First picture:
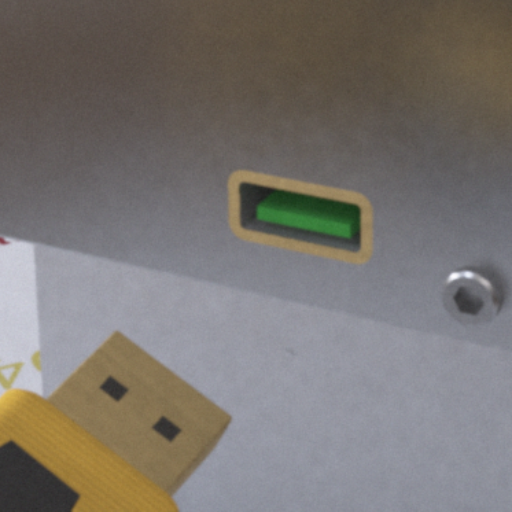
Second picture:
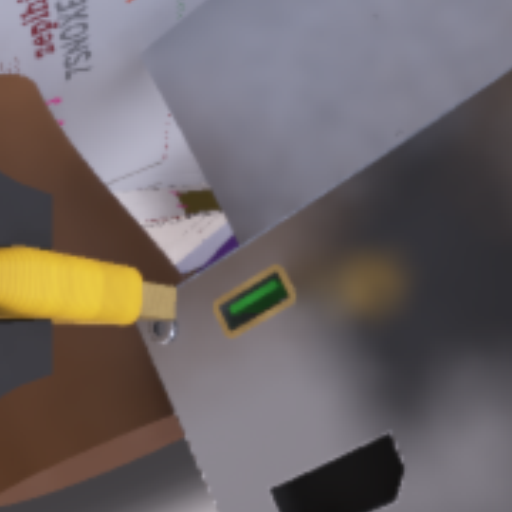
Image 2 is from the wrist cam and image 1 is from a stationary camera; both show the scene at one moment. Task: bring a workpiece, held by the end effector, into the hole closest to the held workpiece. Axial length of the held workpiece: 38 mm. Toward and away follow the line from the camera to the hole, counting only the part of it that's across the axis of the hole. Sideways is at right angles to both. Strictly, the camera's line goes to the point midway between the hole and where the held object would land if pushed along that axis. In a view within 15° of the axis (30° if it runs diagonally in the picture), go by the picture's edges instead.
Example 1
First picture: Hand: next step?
Tilt the workpiece's rear end 2.5 degrees up in the image and 5.0 degrees towards the camera, pivoting on its tip. Turn it 28.7 degrees counterclockwise, as seen from its rear end. Move the workpiece 3 mm up in the image. Then push it straight in.
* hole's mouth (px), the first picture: (299,216)
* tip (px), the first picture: (166,388)
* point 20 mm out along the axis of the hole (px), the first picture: (198,307)
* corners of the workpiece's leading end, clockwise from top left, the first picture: (117,327), (235,415), (214,449), (99,361)
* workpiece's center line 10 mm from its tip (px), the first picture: (102,455)
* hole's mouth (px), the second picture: (253,301)
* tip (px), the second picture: (139,303)
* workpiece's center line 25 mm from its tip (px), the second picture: (19,286)
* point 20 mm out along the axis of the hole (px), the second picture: (195,304)
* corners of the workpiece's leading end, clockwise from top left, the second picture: (105,286), (177,286), (175,320), (103,318)
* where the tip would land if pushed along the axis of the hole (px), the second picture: (237,299)
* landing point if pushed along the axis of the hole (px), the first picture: (324,238)

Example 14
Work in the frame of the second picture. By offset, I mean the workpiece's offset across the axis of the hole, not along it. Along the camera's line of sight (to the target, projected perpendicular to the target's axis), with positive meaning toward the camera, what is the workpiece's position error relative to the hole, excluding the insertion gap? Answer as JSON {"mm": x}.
{"mm": -3}

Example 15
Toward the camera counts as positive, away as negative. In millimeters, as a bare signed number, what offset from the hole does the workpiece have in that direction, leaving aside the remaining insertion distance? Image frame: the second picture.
-3
